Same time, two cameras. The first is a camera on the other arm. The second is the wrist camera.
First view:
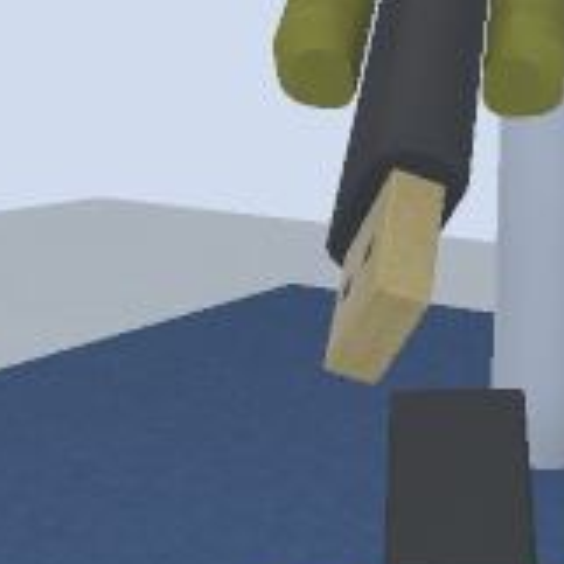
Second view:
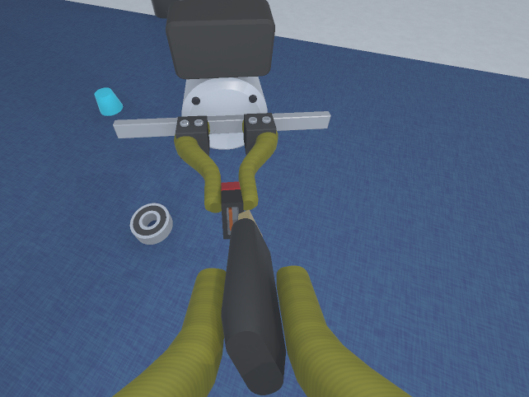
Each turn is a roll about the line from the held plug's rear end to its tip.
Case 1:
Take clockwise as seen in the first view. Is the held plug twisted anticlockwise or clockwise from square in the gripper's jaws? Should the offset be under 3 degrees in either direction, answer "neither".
clockwise
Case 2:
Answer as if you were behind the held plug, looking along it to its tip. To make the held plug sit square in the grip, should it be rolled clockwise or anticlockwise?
clockwise
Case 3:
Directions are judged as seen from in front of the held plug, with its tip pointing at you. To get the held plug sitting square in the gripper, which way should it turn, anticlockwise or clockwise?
anticlockwise
